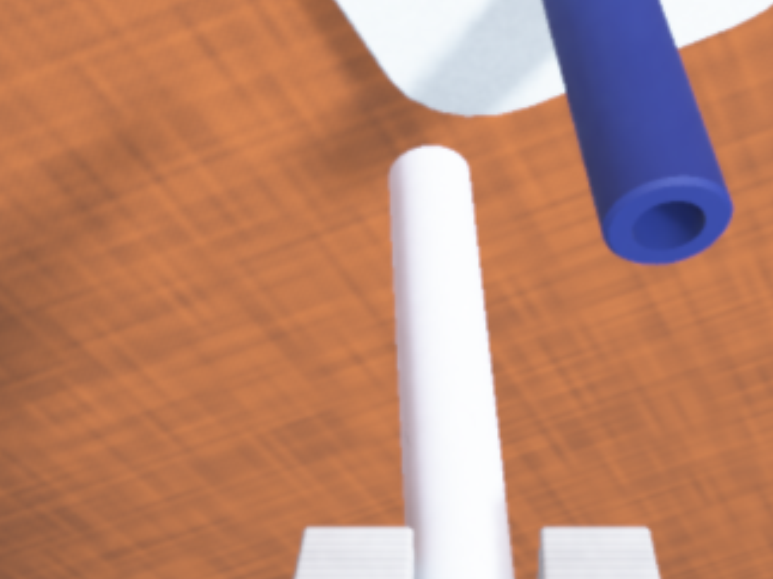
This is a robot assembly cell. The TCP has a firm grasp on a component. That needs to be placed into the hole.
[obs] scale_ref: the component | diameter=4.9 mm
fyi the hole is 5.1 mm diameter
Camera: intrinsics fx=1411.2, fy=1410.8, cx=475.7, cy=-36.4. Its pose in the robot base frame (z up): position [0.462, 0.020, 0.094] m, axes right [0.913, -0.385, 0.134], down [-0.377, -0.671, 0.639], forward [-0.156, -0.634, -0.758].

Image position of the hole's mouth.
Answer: (668, 225)

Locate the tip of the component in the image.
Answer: (428, 173)

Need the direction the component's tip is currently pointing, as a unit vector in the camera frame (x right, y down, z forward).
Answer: [-0.08, -0.58, 0.81]

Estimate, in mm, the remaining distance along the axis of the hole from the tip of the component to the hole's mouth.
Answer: 1.5 mm

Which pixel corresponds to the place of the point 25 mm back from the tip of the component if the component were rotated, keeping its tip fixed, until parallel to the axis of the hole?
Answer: (485, 563)

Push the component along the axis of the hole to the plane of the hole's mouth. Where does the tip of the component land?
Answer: (425, 154)

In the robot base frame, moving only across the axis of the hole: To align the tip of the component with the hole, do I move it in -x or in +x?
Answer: +x

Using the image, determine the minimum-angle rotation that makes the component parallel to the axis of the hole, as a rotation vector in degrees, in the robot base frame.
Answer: [5, 1, 0]

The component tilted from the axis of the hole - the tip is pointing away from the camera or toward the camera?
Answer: away

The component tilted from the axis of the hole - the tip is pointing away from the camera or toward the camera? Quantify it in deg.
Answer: away, 5°

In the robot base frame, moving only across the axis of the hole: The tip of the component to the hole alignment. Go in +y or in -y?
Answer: -y

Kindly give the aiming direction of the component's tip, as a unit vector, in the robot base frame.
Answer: [0.02, -0.09, -1.00]

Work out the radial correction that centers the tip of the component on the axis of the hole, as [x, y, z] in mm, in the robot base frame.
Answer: [11.4, -15.2, 0.0]

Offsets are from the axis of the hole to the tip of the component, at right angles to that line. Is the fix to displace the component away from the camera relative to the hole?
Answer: Yes

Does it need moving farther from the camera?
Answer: Yes.

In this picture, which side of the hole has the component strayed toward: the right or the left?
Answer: It has strayed toward the left.

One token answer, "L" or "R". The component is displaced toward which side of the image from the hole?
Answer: L
